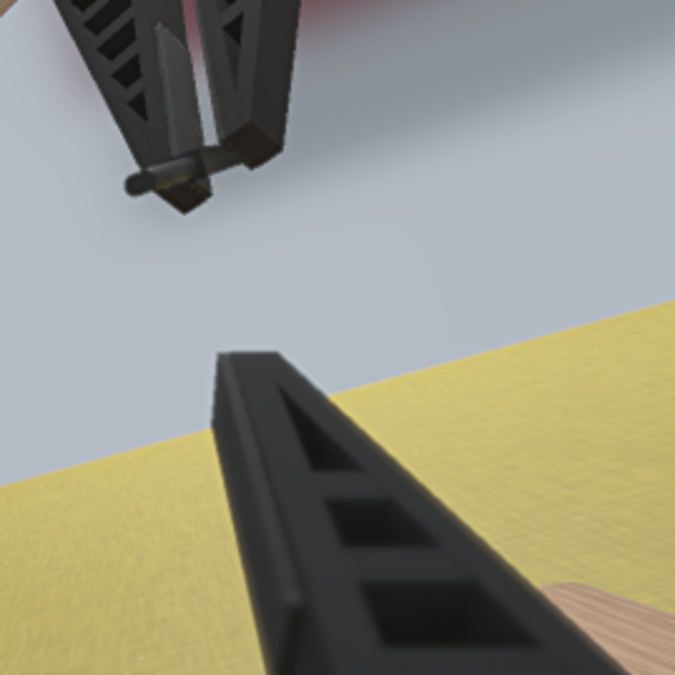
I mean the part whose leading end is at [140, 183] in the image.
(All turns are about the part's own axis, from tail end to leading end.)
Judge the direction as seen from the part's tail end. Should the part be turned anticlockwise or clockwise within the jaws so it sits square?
Clockwise
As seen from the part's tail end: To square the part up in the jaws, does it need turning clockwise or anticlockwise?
Clockwise
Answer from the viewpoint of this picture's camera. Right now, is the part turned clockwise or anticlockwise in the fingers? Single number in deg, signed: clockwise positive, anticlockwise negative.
13
